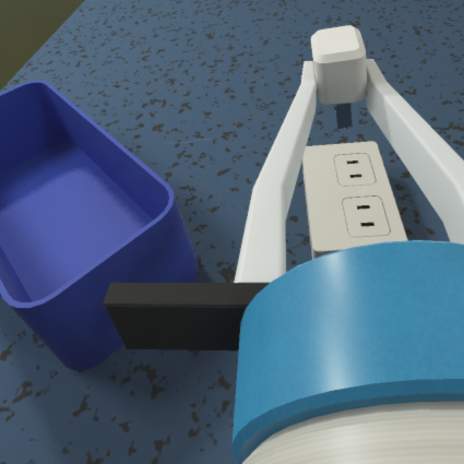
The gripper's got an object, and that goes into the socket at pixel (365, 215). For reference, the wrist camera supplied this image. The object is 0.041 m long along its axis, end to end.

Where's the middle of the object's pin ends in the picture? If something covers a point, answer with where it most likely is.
(343, 118)

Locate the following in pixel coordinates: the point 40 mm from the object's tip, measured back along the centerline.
(336, 41)

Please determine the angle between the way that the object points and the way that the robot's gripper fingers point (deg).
87°

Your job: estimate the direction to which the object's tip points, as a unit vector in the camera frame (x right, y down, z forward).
[0.19, 0.74, 0.64]

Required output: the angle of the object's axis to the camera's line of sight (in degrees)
49°

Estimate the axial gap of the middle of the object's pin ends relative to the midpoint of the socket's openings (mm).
81 mm

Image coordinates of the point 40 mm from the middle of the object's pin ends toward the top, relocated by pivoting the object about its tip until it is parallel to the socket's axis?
(344, 38)

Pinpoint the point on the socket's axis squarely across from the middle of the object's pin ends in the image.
(373, 103)

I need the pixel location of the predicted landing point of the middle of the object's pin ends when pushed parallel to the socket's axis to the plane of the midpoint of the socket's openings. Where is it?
(341, 230)

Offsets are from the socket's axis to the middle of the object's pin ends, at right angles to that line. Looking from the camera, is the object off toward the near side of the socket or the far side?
Near side

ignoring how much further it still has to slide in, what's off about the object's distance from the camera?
it's too close

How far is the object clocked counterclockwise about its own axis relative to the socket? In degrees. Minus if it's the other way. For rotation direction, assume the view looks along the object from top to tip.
-2

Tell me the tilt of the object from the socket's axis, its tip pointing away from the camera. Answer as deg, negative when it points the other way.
3

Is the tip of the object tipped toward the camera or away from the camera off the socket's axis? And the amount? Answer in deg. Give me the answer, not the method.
Away, 3°
